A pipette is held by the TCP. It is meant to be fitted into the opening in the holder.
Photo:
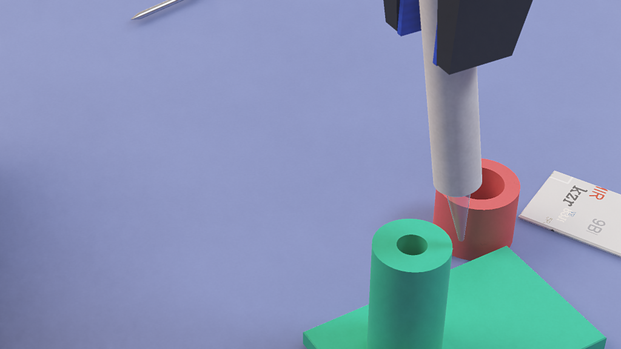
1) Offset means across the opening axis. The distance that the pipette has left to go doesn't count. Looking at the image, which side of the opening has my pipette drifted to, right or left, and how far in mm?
Right, 11 mm
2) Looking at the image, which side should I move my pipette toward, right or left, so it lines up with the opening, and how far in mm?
Left, 11 mm
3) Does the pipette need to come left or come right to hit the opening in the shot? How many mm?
Left, 11 mm
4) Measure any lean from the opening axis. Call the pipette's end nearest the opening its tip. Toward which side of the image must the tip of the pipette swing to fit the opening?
Left
